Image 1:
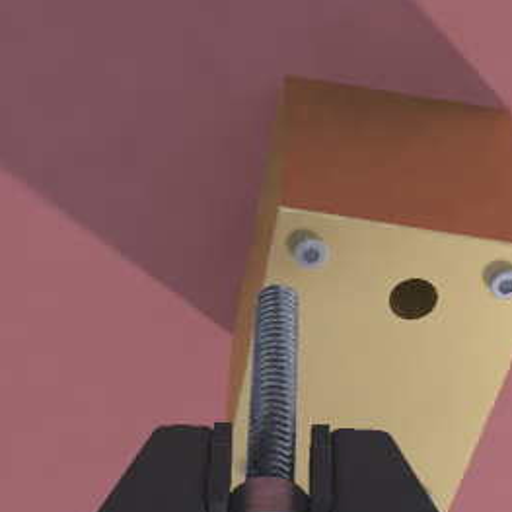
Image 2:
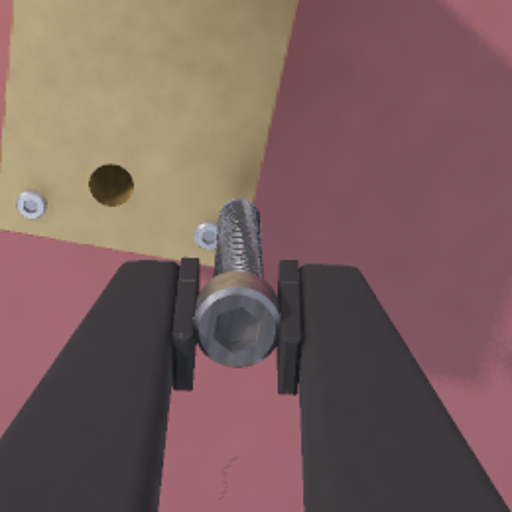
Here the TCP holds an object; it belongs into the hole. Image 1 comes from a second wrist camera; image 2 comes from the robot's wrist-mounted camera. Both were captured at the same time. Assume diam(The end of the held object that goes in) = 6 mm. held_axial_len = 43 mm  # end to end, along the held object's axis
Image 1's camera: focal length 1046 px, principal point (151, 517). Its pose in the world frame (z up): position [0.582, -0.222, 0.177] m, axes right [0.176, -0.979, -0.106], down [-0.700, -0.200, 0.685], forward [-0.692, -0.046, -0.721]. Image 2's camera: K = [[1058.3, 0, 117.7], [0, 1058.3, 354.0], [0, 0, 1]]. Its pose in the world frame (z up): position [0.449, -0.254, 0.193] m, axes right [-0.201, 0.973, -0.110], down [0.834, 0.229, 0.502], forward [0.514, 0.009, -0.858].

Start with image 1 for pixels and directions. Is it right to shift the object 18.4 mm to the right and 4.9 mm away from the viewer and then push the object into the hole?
Not yet. Swing the object's tail end 7° toward the viewer, pivoting on its tip. Then make that move, and guide it straight in.
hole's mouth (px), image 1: (413, 299)
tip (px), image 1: (277, 300)
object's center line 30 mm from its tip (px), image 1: (270, 460)
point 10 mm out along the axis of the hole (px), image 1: (418, 339)
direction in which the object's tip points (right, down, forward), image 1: [0.10, -0.77, 0.64]
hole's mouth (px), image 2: (111, 185)
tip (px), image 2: (239, 217)
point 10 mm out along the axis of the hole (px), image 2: (103, 211)
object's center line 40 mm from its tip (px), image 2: (237, 321)
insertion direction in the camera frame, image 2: [0.11, -0.50, 0.86]
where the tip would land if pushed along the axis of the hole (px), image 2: (239, 204)
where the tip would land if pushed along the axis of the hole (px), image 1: (278, 281)
